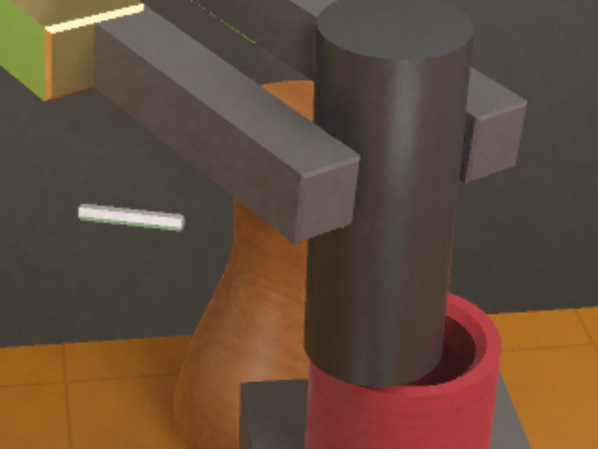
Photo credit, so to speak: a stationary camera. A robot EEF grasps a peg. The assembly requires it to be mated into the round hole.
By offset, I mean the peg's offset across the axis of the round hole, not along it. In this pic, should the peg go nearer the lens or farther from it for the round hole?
Farther
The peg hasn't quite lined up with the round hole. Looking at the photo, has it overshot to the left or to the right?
It has overshot to the left.
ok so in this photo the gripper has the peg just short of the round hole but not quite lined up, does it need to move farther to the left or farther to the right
farther to the right
